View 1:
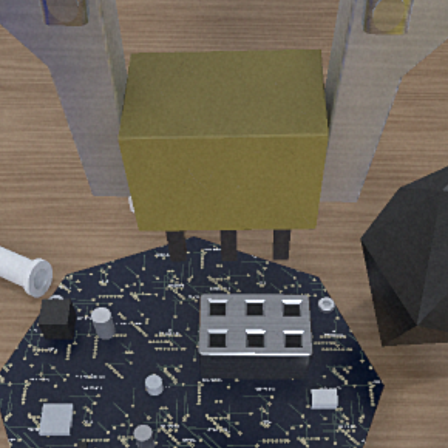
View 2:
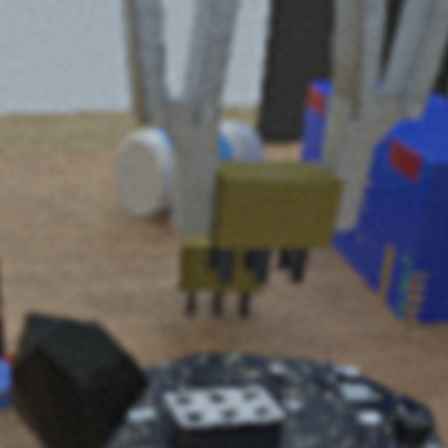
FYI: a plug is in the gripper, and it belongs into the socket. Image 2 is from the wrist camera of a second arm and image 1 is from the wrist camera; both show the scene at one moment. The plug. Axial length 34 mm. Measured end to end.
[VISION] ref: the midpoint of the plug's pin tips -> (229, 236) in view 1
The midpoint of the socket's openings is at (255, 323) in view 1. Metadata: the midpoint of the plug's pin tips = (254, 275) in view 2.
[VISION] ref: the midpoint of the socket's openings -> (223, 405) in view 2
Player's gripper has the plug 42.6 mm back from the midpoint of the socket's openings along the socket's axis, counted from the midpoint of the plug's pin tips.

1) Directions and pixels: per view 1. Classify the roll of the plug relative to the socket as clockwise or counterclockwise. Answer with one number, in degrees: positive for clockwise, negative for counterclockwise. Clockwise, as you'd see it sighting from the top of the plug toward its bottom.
1.0
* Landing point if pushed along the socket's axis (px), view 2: (240, 394)
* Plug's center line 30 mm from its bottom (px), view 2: (269, 182)
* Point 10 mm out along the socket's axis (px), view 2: (226, 378)
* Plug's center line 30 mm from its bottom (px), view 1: (224, 111)

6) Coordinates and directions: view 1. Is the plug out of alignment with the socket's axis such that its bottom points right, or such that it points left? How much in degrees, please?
Right, 2.6°

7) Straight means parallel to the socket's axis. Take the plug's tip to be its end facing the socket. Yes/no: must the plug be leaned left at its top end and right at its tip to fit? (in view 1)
no
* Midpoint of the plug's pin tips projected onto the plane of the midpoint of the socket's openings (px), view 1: (228, 342)

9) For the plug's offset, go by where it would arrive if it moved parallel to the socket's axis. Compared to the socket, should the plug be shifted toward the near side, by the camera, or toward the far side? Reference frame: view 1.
Toward the far side, 7.9 mm.

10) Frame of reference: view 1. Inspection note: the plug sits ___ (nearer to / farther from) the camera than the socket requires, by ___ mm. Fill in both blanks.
Nearer to, 7.9 mm
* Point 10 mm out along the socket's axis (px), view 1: (257, 302)
